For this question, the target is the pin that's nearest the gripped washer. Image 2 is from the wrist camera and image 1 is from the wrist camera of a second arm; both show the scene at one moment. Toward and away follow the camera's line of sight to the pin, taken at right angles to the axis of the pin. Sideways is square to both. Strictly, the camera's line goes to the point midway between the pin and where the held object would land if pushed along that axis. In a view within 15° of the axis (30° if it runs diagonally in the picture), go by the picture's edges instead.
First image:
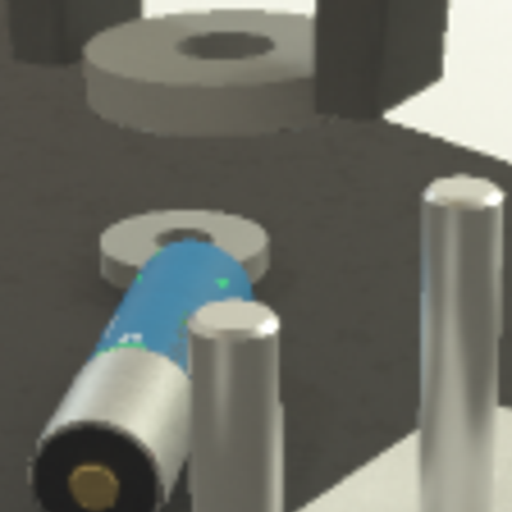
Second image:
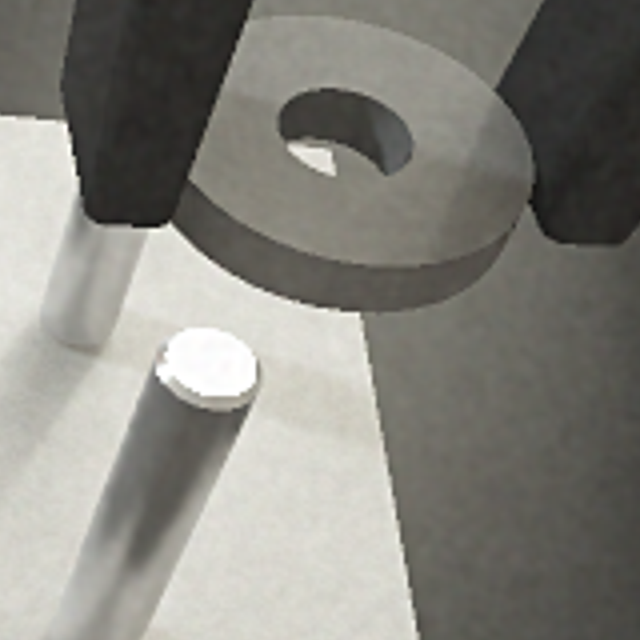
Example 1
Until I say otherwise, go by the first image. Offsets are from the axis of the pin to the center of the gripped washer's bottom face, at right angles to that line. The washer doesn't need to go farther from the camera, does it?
Yes, it does.

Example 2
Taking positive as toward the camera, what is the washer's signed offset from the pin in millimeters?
+3.3 mm
